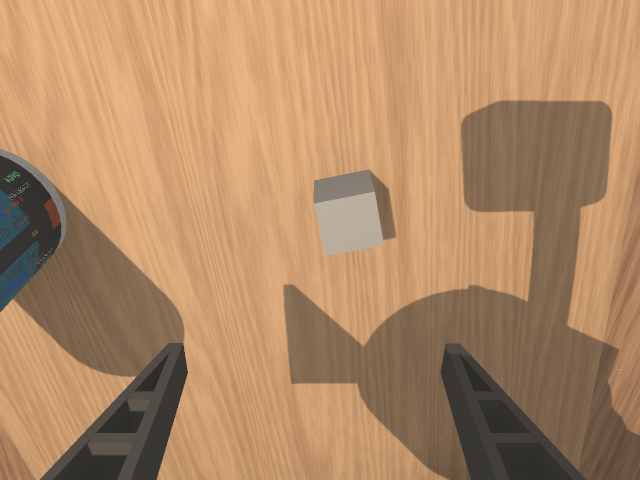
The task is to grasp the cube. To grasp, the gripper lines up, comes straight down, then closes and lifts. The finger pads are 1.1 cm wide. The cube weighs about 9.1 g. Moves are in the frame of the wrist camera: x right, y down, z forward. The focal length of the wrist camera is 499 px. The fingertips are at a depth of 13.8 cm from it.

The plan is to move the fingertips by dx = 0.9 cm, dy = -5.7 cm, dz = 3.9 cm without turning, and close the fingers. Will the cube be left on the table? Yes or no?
Yes

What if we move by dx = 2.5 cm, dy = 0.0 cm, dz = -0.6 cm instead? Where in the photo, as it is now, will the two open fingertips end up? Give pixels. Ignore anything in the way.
(272, 363) and (541, 363)
